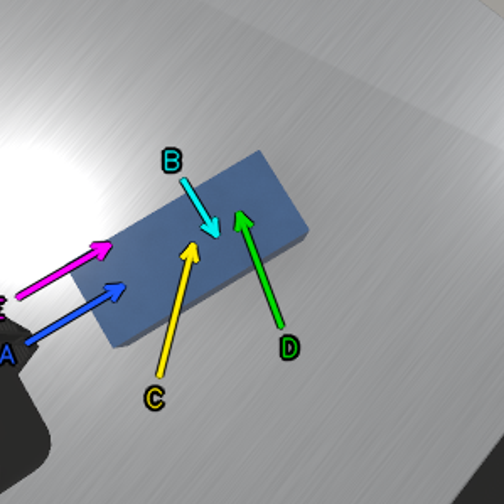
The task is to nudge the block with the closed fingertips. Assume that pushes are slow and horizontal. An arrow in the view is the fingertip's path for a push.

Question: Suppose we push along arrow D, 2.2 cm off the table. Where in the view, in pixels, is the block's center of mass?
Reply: [191, 251]

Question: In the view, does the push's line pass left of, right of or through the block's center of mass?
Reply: Right of it

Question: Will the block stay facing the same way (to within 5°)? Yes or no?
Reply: No
